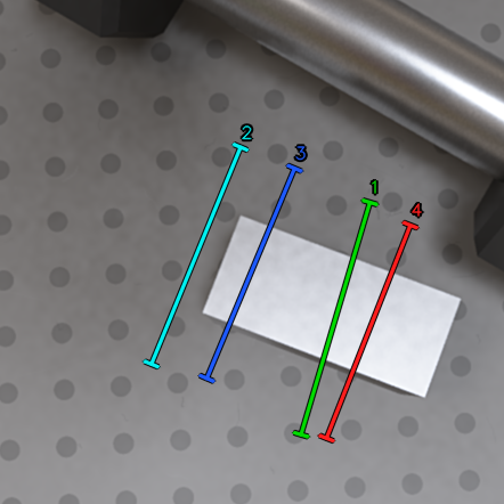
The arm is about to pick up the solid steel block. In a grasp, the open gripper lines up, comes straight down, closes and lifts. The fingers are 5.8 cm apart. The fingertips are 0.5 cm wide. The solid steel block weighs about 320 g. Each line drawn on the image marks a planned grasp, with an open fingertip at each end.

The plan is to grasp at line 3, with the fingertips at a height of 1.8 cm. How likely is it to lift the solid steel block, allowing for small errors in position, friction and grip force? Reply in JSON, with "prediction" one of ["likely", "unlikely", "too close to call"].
{"prediction": "likely"}
